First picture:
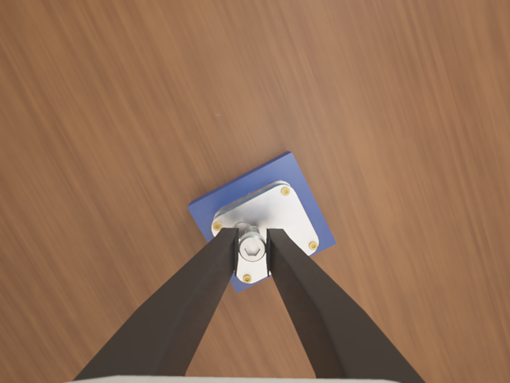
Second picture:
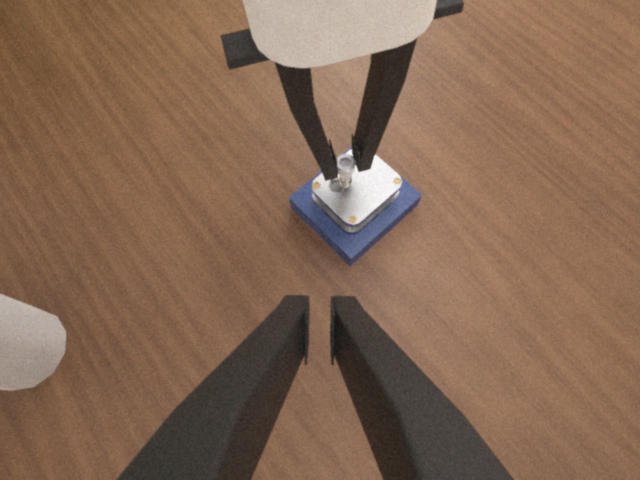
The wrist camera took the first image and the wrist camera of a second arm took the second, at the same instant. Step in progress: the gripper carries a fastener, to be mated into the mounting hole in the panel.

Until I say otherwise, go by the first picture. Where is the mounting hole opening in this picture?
[242, 231]

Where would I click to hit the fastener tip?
[252, 232]

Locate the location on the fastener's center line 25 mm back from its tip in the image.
[252, 246]

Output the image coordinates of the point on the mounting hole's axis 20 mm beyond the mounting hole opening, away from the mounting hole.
[242, 242]

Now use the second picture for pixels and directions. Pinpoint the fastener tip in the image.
[345, 182]

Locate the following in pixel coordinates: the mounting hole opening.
[337, 184]

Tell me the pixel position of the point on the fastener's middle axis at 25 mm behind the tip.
[345, 165]

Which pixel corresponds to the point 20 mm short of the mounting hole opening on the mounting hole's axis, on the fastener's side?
[337, 171]

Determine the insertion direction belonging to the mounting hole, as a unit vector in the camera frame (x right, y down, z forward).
[0.02, 0.37, 0.93]

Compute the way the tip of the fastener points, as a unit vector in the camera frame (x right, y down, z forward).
[0.06, 0.38, 0.92]

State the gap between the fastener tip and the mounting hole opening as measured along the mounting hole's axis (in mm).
1.2 mm

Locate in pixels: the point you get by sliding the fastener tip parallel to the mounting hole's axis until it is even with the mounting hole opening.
[345, 183]

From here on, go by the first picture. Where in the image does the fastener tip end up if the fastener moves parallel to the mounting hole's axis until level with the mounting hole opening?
[252, 232]

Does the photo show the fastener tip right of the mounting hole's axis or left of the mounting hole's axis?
right

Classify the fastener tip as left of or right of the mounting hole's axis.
right

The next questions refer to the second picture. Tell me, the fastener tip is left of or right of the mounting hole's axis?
right

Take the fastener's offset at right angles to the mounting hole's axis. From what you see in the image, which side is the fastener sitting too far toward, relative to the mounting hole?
The right
